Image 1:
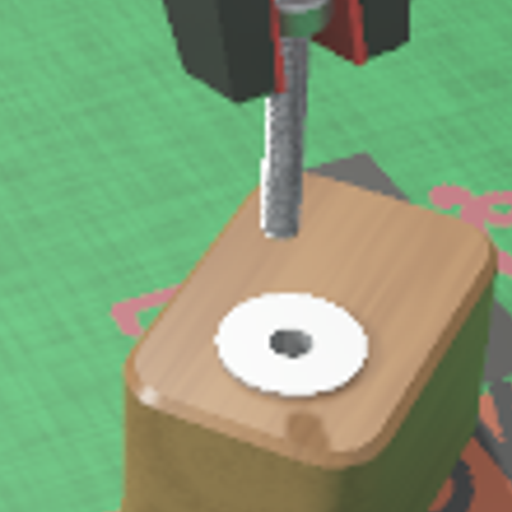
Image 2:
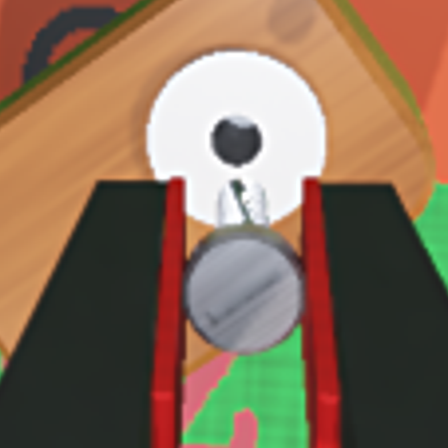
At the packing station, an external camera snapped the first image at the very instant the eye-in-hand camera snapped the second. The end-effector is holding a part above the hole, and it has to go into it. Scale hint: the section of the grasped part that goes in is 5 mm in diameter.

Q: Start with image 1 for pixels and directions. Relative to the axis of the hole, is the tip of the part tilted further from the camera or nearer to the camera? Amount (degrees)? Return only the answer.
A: 3.5 deg further

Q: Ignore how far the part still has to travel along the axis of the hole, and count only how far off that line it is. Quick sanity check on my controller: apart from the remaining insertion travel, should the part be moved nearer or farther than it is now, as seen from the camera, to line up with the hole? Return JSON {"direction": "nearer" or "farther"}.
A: {"direction": "nearer"}

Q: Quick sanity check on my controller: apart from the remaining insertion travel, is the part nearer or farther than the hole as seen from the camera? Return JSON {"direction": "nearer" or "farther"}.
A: {"direction": "farther"}

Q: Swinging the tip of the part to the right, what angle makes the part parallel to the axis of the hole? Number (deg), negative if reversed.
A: -0.6
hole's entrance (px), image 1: (291, 342)
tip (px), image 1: (280, 228)
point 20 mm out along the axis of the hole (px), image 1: (299, 225)
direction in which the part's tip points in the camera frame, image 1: [0.07, 0.74, 0.67]
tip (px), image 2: (242, 200)
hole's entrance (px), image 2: (236, 140)
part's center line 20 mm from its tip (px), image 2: (243, 242)
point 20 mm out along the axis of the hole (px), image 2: (227, 180)
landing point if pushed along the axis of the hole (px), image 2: (248, 162)
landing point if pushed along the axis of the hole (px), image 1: (273, 334)

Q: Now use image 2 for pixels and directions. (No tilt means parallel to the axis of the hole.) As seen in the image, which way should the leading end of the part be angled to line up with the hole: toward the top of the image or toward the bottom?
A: top

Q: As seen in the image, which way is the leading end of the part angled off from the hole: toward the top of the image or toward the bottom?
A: bottom

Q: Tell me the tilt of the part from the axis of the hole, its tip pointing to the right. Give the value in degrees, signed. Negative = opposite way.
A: -2.4
